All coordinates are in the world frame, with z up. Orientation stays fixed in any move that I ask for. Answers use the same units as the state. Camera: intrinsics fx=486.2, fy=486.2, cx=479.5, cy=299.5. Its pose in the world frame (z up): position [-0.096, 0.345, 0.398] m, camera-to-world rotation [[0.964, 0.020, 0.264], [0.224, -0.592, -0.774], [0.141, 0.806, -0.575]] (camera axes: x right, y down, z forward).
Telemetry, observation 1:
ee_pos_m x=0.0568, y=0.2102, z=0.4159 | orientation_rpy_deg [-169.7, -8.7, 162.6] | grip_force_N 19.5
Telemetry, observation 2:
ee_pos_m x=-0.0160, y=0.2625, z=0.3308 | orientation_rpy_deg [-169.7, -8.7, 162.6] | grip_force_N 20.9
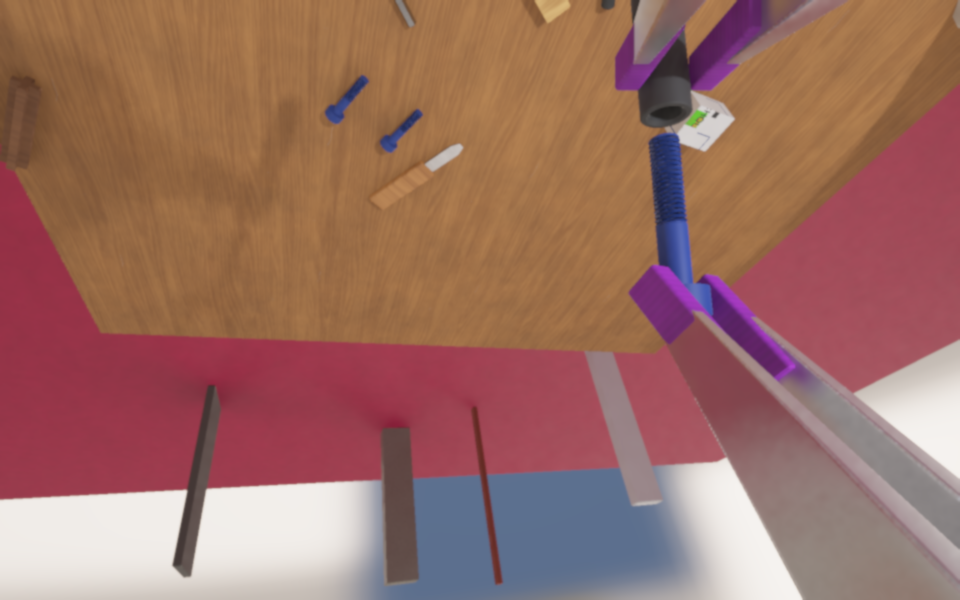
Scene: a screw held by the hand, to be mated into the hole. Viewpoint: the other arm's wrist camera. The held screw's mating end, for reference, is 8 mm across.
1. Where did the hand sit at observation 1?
x=0.0568, y=0.2102, z=0.4159
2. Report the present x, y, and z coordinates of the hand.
x=-0.0160, y=0.2625, z=0.3308
